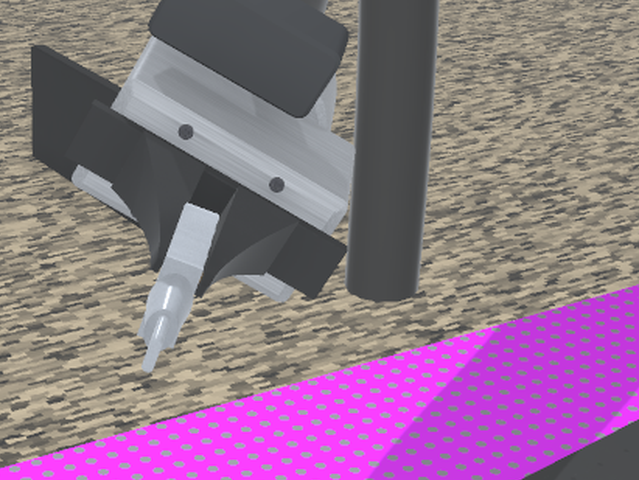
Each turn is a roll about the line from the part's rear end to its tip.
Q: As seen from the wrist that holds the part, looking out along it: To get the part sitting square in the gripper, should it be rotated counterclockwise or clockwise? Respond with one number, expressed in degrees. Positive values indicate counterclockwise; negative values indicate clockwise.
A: 10

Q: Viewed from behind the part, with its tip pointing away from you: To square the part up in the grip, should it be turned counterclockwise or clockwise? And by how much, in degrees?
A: Counterclockwise, 10°

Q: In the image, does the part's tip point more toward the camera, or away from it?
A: Toward
